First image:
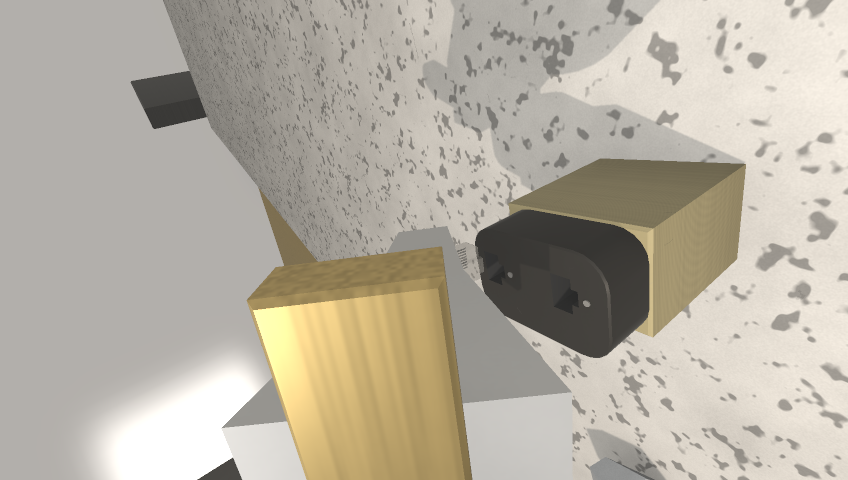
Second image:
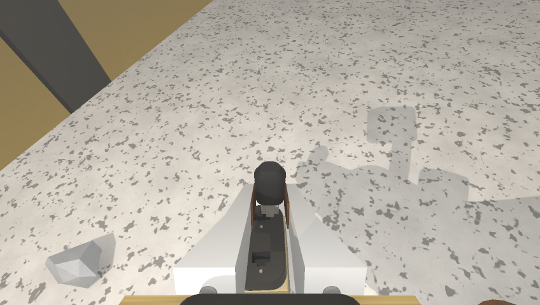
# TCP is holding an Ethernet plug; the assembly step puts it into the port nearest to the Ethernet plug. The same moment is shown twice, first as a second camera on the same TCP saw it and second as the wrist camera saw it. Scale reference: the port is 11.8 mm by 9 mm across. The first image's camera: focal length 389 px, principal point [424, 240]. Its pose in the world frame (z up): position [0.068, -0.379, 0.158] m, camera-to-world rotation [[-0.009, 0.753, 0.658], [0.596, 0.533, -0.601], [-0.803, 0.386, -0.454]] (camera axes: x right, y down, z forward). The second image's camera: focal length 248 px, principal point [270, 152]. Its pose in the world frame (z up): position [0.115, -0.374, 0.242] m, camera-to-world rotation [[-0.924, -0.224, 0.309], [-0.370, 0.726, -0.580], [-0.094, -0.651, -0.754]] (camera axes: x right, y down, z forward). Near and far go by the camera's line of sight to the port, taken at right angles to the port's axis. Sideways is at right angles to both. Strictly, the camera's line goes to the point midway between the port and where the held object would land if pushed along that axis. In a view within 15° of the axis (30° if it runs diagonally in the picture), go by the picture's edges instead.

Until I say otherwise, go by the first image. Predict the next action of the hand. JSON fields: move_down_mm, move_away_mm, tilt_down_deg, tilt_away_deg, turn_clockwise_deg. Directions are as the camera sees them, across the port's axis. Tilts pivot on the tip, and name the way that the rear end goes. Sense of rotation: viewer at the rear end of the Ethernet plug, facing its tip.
{"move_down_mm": 5.7, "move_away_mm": 3.6, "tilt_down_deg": 6, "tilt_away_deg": 0, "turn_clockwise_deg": -1}
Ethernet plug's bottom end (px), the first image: [473, 259]
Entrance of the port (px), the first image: [493, 268]
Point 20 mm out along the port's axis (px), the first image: [449, 293]
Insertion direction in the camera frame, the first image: [0.80, -0.39, 0.45]
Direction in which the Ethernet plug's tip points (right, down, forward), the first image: [0.85, -0.29, 0.44]
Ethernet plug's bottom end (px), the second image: [269, 209]
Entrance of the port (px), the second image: [261, 215]
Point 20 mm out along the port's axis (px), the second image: [257, 201]
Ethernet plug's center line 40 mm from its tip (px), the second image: [269, 173]
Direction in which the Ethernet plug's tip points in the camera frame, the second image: [0.00, 0.70, 0.72]
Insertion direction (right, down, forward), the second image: [0.09, 0.65, 0.75]
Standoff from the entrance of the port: 7.6 mm
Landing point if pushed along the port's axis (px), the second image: [270, 214]
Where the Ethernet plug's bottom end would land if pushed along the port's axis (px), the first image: [489, 250]
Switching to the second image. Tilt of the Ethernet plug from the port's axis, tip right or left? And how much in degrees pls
Left, 6°
